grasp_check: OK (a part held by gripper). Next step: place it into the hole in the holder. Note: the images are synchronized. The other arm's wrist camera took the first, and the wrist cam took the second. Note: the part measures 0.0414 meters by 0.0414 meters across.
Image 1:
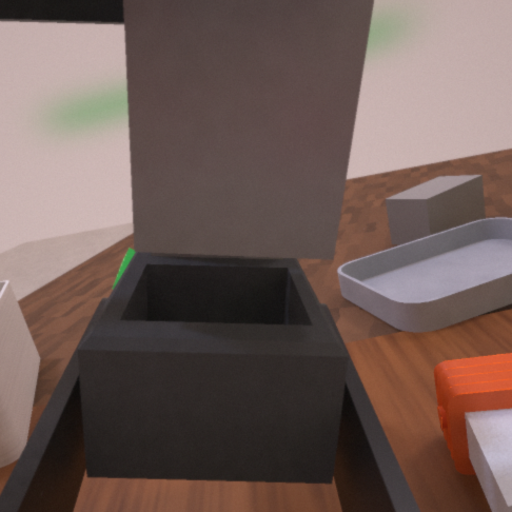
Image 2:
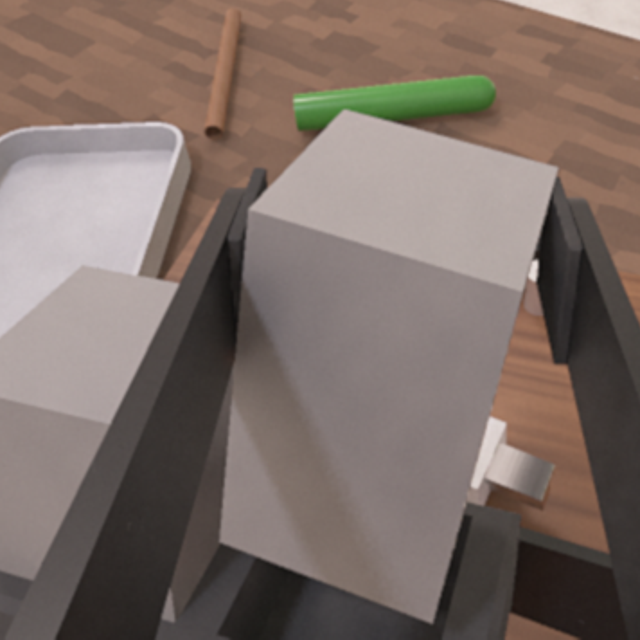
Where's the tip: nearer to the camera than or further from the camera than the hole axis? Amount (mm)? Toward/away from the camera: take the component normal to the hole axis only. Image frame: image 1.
0.0 mm
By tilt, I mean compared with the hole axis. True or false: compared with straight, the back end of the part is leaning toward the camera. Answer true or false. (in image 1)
true
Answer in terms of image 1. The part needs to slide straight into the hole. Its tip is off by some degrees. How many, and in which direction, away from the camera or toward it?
8 degrees, away from the camera.
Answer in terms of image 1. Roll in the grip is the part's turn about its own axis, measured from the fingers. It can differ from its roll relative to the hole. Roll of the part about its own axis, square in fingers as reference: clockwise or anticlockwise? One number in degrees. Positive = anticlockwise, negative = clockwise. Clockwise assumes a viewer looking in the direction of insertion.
-15
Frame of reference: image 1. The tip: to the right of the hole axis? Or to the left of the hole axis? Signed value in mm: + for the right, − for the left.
3.5
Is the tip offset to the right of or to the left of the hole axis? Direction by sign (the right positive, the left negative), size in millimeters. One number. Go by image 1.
3.5
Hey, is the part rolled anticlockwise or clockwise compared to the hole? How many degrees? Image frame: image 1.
clockwise, 1°
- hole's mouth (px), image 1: (216, 290)
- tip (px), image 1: (232, 221)
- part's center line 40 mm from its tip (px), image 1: (242, 39)
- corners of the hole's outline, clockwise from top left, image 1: (146, 264), (287, 267), (312, 325), (119, 320)
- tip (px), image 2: (360, 495)
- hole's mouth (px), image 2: (354, 571)
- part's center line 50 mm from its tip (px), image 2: (398, 297)
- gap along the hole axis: 17.9 mm
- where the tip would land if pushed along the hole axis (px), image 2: (359, 557)
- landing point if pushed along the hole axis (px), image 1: (230, 290)
